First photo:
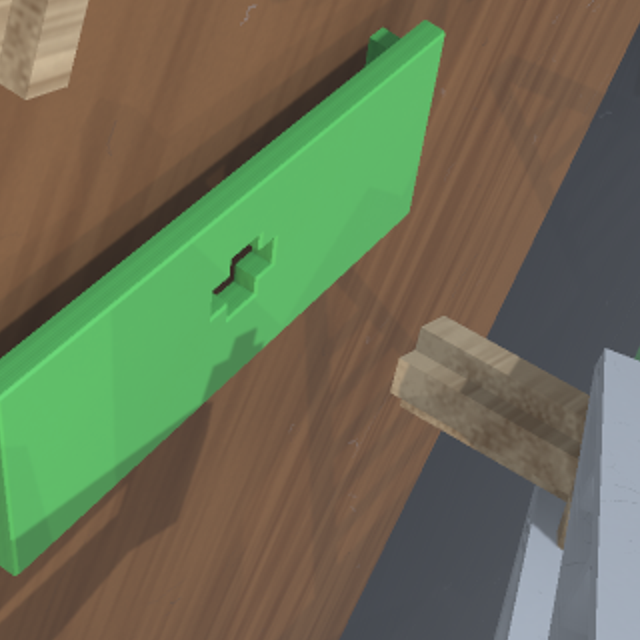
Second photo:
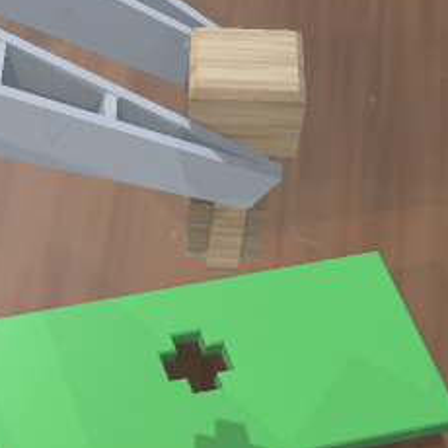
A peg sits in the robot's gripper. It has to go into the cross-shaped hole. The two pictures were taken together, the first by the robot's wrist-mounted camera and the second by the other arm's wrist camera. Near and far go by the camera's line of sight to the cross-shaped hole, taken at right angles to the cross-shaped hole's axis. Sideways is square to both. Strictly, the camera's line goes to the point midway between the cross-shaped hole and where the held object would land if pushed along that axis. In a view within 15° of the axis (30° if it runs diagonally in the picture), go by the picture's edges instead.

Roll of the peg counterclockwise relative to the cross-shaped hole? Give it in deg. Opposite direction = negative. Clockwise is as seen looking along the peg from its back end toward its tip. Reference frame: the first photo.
-21

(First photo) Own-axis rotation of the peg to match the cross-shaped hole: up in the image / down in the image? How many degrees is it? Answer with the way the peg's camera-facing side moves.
Down, 21°

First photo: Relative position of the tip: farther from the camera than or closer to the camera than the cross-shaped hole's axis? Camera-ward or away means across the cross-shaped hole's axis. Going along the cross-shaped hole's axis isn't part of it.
Closer

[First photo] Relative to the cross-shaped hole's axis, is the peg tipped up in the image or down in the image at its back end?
Up

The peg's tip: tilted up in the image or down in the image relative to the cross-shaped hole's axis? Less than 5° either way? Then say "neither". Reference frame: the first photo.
neither

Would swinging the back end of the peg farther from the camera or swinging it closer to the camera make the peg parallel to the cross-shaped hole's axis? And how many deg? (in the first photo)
Farther, 9°
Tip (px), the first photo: (422, 360)
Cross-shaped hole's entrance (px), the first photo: (244, 277)
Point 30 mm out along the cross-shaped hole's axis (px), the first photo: (439, 404)
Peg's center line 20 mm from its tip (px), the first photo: (557, 437)
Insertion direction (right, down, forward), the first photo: [-0.84, -0.53, 0.15]
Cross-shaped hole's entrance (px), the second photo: (197, 360)
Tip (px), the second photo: (221, 248)
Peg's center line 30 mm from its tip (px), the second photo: (241, 104)
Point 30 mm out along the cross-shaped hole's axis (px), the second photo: (232, 259)
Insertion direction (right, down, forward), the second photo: [-0.02, 0.57, 0.82]
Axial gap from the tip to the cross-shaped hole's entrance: 26.1 mm
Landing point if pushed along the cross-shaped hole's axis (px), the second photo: (191, 336)
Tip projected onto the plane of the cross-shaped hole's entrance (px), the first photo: (250, 249)
